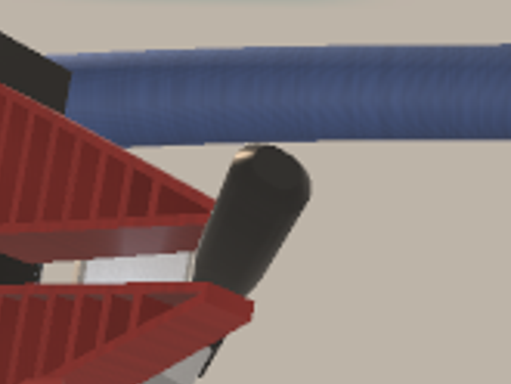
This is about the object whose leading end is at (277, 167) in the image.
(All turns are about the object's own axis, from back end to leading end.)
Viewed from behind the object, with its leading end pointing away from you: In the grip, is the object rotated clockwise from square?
No
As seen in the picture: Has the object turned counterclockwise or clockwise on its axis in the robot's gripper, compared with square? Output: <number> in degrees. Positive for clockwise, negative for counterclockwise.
20
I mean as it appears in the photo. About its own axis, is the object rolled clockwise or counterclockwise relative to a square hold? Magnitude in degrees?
20° clockwise
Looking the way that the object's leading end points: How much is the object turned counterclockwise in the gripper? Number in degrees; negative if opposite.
20
